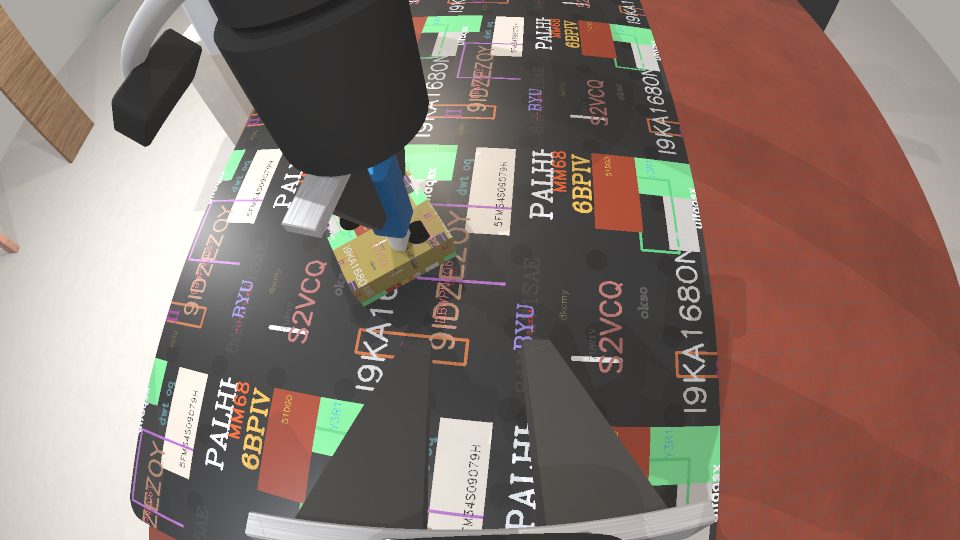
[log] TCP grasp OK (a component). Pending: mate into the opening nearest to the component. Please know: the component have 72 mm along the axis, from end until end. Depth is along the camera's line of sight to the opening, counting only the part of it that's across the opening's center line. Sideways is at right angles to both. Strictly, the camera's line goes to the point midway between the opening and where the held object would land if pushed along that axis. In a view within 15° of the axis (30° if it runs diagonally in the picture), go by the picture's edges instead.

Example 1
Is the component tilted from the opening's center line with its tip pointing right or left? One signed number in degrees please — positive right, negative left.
-1
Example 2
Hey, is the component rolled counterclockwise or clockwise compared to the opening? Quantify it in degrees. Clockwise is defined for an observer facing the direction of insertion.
40° clockwise
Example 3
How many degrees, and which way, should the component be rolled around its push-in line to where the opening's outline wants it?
40° counterclockwise.
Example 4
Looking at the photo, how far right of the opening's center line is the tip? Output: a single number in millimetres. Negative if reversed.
-11
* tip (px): x=401, y=241
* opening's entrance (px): x=418, y=232
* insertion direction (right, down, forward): [0.05, 0.43, 0.90]
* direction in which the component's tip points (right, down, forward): [0.05, 0.44, 0.90]
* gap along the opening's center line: 0 mm
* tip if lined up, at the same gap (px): x=417, y=231
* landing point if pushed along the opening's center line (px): x=401, y=241
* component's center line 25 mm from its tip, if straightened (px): x=392, y=219
